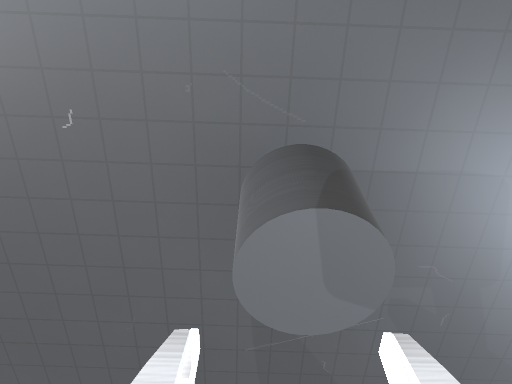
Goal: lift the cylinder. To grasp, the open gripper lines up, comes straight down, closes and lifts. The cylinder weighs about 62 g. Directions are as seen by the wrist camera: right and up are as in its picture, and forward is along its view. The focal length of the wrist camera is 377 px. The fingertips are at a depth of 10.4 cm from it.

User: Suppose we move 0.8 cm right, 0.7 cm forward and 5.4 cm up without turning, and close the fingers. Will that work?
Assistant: No.
